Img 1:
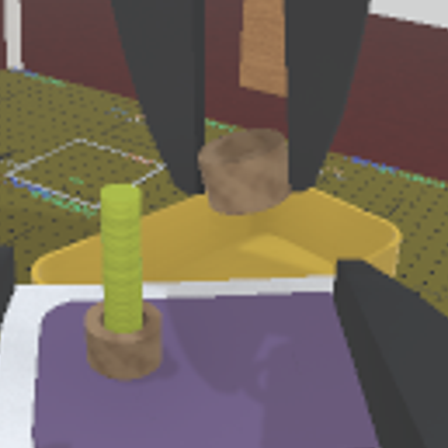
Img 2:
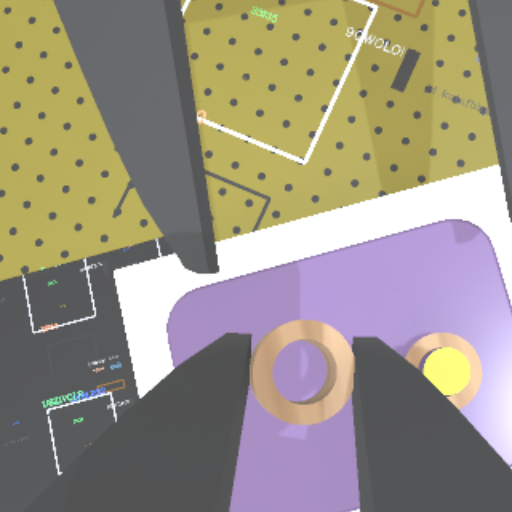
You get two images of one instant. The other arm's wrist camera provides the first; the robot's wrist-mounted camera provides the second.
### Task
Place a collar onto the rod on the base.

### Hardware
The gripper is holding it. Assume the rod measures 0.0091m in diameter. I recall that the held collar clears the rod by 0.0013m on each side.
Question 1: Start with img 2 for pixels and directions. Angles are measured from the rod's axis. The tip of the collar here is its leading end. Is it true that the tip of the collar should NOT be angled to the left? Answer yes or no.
yes

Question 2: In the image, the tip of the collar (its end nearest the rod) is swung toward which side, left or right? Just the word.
left

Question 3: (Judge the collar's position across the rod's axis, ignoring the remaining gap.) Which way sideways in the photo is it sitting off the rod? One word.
left

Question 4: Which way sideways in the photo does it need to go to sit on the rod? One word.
right
